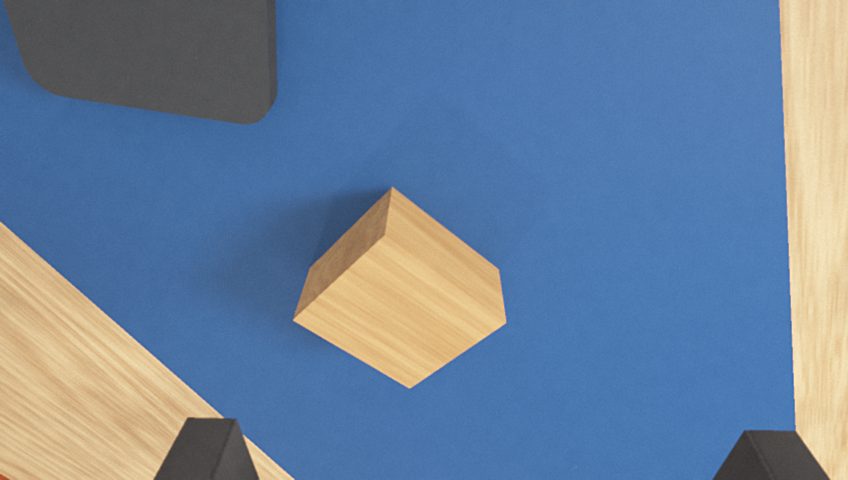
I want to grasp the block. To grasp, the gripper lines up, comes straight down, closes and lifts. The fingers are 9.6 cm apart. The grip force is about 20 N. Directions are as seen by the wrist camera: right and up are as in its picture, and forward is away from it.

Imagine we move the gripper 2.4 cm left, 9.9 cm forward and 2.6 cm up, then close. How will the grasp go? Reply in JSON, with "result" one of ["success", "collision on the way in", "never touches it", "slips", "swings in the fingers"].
{"result": "success"}

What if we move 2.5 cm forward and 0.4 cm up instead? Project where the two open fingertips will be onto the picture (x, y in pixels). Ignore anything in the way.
(283, 394) and (663, 402)

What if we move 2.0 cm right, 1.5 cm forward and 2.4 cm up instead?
(357, 320) and (773, 327)

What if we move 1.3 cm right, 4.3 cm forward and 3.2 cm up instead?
(343, 279) and (678, 284)

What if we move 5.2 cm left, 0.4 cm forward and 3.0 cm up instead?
(9, 302) and (460, 310)
